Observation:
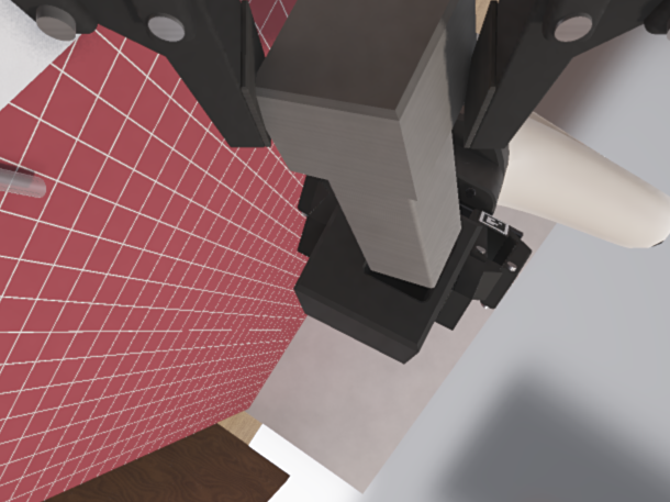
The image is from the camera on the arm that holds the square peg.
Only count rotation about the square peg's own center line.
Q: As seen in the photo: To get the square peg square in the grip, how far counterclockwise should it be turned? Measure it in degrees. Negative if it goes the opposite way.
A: 25
